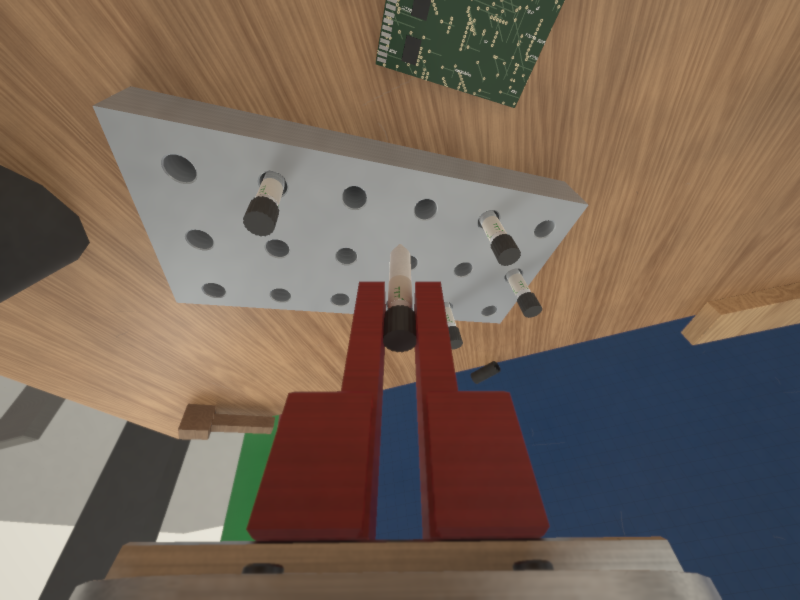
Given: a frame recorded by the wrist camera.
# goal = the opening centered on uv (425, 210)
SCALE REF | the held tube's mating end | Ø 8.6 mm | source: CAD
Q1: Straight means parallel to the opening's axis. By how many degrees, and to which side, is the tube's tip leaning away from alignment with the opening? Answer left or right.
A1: 5 degrees, right
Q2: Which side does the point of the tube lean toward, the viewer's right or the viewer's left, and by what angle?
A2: The viewer's right, 5°
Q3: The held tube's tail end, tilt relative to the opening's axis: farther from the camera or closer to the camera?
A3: Closer
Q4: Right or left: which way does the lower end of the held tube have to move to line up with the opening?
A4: Right
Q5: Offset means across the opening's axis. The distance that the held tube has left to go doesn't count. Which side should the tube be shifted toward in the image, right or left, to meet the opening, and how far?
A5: Right, 16 mm
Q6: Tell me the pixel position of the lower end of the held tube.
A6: (400, 246)
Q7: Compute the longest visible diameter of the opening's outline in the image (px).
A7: 23 px
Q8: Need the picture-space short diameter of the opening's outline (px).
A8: 20 px
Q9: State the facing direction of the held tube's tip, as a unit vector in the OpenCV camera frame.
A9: [-0.01, -0.67, 0.74]
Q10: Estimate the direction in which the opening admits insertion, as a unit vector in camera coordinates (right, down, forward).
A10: [-0.12, -0.73, 0.67]
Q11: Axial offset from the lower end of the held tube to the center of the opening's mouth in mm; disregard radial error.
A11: 24 mm
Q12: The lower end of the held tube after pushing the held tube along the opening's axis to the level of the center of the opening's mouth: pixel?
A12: (394, 215)
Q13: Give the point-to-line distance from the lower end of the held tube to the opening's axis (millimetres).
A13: 16 mm
